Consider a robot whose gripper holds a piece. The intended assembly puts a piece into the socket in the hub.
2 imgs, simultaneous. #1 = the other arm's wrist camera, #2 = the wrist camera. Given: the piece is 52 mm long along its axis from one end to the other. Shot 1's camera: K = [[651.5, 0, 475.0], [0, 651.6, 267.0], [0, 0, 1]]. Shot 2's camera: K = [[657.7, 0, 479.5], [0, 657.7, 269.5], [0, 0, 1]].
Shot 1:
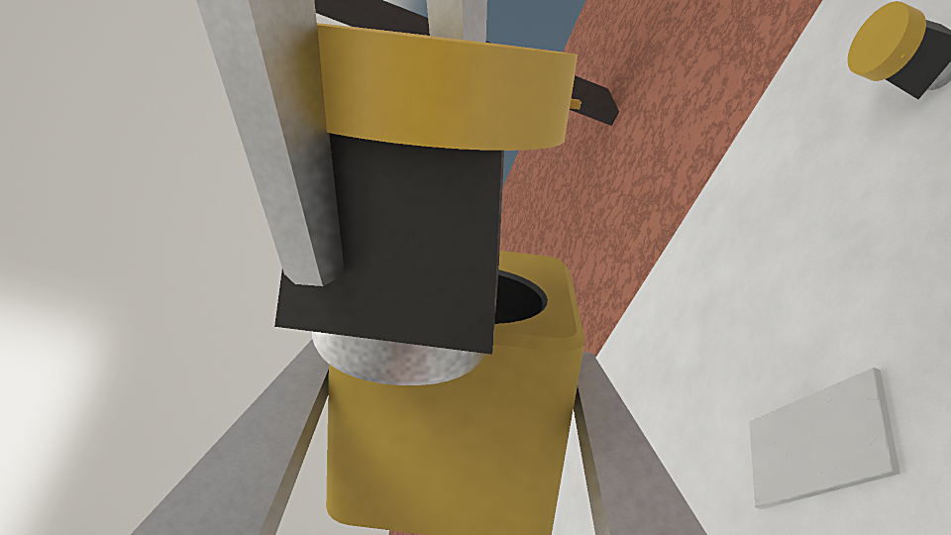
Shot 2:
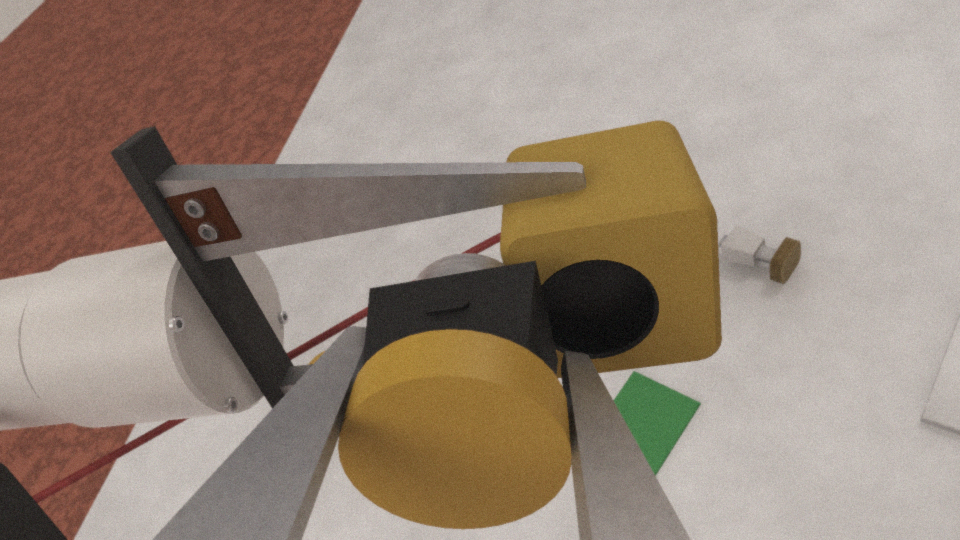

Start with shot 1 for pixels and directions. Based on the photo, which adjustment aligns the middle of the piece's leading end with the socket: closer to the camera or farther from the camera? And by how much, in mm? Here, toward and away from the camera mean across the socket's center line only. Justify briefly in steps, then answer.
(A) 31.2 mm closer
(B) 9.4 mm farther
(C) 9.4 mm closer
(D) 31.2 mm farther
Shot 1: tip at x=401, y=343, socket at x=473, y=291
Shot 2: tip at x=469, y=299, socket at x=594, y=311
Let g be the gap along the axis, d the offset away from shot 1's camera, and s the offset to the right in shot 1
s ≈ -13.6 mm
In shot 1 it looks -10.6 mm out along the axis: 0.92 g + 0.38 d + 0.02 s = -10.6
In shot 2 it looks -32.2 mm across the axis (right is positive): 0.99 d + 0.1 s = -32.2
Solving: g = 1.6 mm, d = -31.2 mm
So: D
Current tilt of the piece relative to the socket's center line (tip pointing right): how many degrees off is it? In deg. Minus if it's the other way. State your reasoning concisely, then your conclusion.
Tip at x=401, y=343
50 mm back along its center line: x=424, y=52
If it were straight, that would be at x=419, y=52
The difference has a component of 5.3 px right
At about 6.51 px/mm, that's 5.3 / 6.51 = 0.8 mm
Its rear end leans asin(0.8 / 50) = 1° that way, so its tip points left
So: -1
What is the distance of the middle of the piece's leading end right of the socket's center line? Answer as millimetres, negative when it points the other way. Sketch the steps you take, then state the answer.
Tip at x=401, y=343, socket at x=473, y=291
Gap along the axis ≈ 1.6 mm
Pushed straight in, it lands at x=400, y=350
Its miss has a component of 66.6 px left
Scale that way ≈ 4.91 px/mm
Offset = 66.6 / 4.91 = 13.6 mm
So: -13.6
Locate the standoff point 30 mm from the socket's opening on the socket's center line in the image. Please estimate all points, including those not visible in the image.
x=487, y=160
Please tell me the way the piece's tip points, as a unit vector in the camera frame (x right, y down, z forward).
[-0.11, 0.94, 0.33]
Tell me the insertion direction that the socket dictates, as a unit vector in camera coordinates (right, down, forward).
[-0.10, 0.93, 0.35]
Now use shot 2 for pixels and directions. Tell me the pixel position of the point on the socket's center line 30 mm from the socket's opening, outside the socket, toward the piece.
x=605, y=392
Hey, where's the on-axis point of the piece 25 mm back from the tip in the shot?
x=463, y=365
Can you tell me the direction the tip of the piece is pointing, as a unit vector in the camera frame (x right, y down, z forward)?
[0.04, -0.58, 0.82]
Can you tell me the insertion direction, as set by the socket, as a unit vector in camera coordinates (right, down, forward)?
[0.06, -0.57, 0.82]
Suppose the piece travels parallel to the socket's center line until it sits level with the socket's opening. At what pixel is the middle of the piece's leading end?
x=469, y=296
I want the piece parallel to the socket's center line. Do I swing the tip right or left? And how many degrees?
1° right
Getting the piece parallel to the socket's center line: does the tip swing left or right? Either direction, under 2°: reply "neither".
neither
